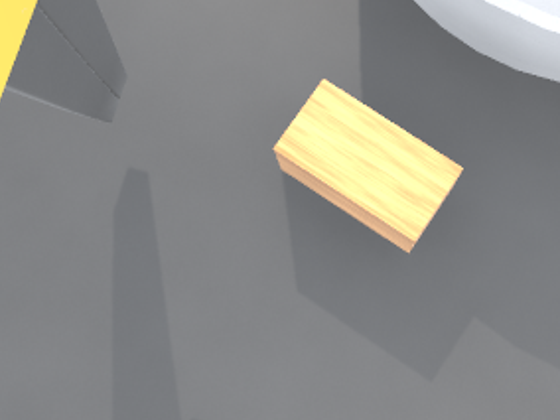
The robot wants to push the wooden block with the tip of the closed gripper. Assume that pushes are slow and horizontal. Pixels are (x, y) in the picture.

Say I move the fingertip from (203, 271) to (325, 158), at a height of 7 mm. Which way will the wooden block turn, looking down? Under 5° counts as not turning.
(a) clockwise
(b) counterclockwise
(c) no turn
a
